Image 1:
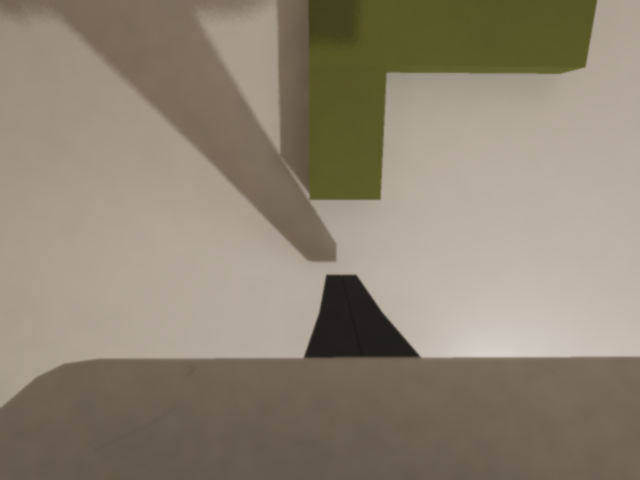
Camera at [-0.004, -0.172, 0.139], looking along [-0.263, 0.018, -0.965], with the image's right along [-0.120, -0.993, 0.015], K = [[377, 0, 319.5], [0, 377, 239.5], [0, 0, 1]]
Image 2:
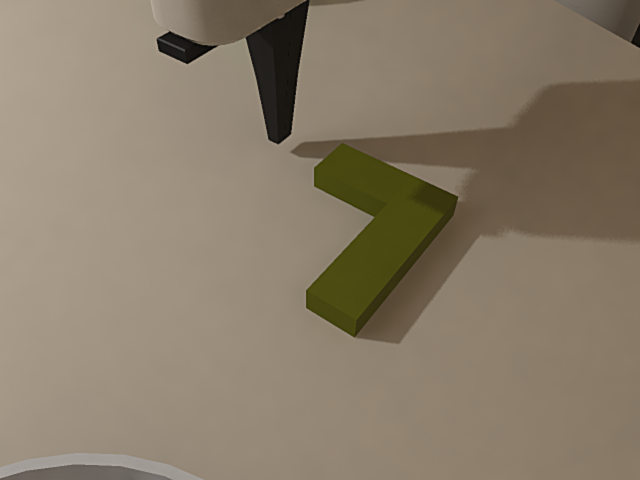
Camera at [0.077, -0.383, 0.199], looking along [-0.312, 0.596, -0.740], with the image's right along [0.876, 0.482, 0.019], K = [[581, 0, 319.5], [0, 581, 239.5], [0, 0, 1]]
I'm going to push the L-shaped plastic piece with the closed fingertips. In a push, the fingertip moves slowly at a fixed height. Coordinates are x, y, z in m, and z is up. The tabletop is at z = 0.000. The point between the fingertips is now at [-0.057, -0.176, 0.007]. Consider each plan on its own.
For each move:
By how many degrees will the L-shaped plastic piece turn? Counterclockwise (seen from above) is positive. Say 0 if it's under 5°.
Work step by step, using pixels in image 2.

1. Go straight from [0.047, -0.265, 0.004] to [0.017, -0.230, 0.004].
Center of mass: [378, 225]
Path: [391, 354] to [359, 264]
Looking along the push, its line passes 0.014 m left of the center of mass.
Pushing on the left turns it clockwise.
Answer: -20

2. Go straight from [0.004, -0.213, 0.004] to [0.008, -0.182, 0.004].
Center of mass: [378, 225]
Path: [350, 228] to [385, 191]
Looking along the push, its line passes 0.010 m left of the center of mass.
Pushing on the left turns it clockwise.
Answer: -8

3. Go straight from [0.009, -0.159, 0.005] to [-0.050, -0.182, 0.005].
Center of mass: [378, 225]
Path: [407, 165] to [284, 152]
Looking along the push, its line passes 0.046 m right of the center of mass.
Pushing on the right turns it counterclockwise.
Answer: 15

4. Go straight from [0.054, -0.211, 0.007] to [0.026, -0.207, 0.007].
Center of mass: [378, 225]
Path: [456, 262] to [400, 233]
Looking along the push, its line passes 0.001 m right of the center of mass.
That leaves almost no lever to turn it.
Answer: 0

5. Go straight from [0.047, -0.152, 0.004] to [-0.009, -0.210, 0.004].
Center of mass: [378, 225]
Path: [481, 183] to [328, 214]
Looking along the push, its line passes 0.015 m right of the center of mass.
Pushing on the right turns it counterclockwise.
Answer: 24

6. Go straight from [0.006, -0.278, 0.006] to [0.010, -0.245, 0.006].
Center of mass: [378, 225]
Path: [279, 333] to [329, 278]
The line of the push goes through the center of mass.
That leaves almost no lever to turn it.
Answer: 0

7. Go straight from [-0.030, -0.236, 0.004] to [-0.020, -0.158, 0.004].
Center of mass: [378, 225]
Path: [261, 233] to [356, 146]
Looking along the push, its line passes 0.041 m left of the center of mass.
Pushing on the left turns it clockwise.
Answer: -32

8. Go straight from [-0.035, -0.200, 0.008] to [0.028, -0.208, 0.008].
Center of mass: [378, 225]
Path: [292, 177] to [404, 234]
The line of the push goes through the center of mass.
That leaves almost no lever to turn it.
Answer: 0
